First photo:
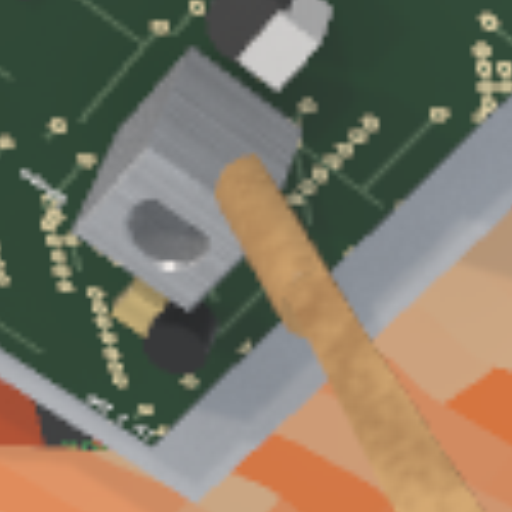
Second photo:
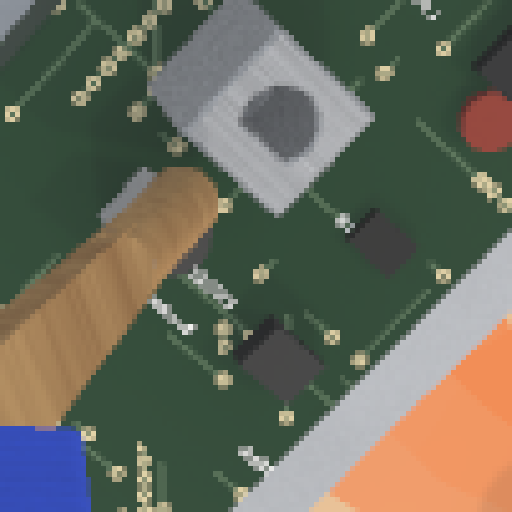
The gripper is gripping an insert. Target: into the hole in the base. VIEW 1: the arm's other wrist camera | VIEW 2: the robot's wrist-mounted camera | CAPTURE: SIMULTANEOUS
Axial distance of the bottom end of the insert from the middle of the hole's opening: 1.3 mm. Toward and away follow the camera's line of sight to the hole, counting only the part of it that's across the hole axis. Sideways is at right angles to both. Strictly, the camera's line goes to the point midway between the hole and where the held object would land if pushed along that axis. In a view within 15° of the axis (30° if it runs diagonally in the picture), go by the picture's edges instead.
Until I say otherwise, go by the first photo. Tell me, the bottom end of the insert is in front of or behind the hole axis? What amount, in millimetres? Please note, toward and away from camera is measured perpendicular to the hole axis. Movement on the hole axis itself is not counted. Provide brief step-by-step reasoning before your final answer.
The first photo: tip at (252, 187), hole at (167, 234)
The second photo: tip at (184, 200), hole at (279, 125)
Let g be the gap along the axis, d the offset away from the first photo's camera, and s the offset to the right in the first photo
s ≈ 5.0 mm
In the first photo it looks -6.3 mm out along the axis: 0.63 g + 0.78 d - 0.02 s = -6.3
In the second photo it looks -10.2 mm across the axis (right is positive): 0.93 d - 0.37 s = -10.2
Solving: g = 1.3 mm, d = -9.0 mm
Answer: In front, 9.0 mm
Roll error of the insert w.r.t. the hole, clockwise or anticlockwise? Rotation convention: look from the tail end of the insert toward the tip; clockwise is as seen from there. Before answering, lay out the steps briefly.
Across its tip, its midline runs from (226, 203) to (277, 170)
Matched to the hole, that would run from (235, 210) to (268, 162)
So it's rolled about 26° clockwise
Answer: Clockwise
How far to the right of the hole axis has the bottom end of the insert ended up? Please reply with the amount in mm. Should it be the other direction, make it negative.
5.0
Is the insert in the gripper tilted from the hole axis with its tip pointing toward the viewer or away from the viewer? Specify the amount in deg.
Away, 14°
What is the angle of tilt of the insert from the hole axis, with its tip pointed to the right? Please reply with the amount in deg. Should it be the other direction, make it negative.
-25
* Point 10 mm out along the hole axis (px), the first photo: (138, 305)
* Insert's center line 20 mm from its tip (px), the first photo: (327, 317)
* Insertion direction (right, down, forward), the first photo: [0.09, -0.69, 0.72]
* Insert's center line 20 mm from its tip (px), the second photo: (109, 278)
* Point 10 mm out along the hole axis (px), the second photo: (310, 158)
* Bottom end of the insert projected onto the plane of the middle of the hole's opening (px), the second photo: (181, 195)
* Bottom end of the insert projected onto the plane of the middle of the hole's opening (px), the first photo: (255, 178)
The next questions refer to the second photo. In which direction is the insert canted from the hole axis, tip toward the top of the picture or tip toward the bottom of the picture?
Up
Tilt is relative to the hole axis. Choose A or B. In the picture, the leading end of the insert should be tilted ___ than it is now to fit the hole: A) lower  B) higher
A
